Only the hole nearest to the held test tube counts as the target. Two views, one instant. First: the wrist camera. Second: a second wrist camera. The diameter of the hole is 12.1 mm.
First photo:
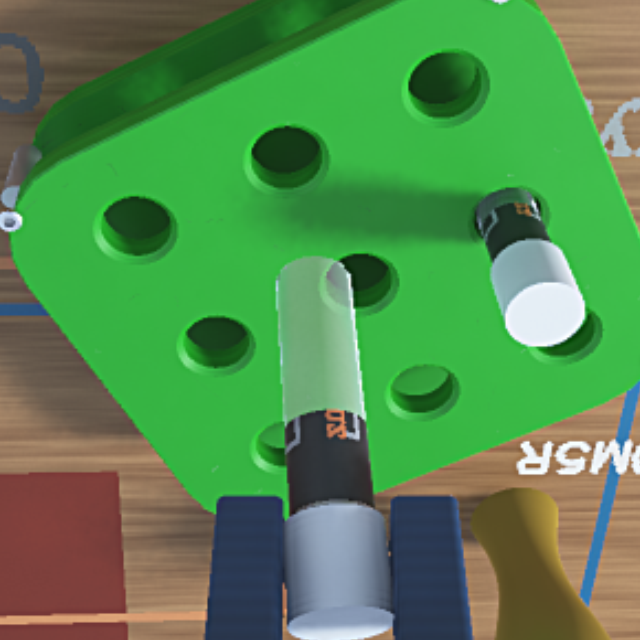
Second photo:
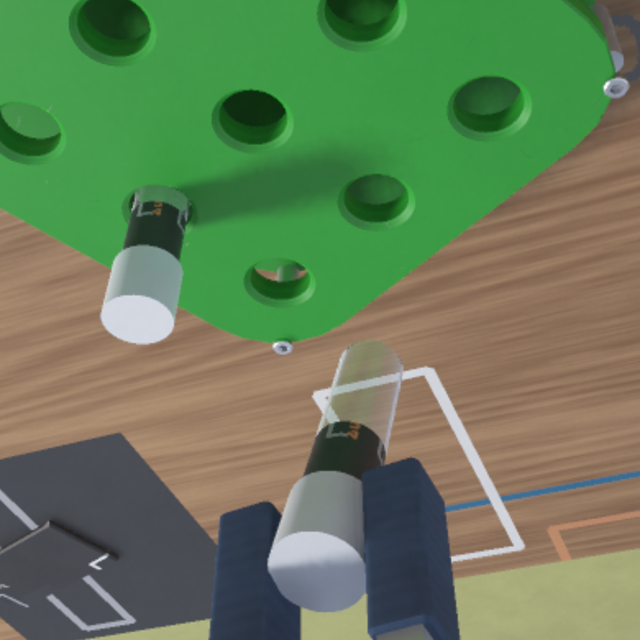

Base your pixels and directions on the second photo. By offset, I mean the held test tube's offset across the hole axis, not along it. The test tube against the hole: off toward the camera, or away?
away
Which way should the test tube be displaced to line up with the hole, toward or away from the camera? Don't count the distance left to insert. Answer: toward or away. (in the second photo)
toward
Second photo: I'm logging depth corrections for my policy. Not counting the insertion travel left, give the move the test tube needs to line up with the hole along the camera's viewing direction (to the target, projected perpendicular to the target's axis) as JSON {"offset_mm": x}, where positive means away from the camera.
{"offset_mm": -2.9}
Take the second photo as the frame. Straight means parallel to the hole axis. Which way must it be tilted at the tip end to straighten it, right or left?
left
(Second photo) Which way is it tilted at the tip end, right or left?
right
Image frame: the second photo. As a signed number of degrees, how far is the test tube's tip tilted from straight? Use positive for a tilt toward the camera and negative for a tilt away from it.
-19°
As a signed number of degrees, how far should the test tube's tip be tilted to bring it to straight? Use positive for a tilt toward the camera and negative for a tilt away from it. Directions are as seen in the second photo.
+19°
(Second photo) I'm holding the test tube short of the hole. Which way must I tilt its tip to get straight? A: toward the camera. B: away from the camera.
A
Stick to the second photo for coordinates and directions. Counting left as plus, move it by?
-1.0 mm
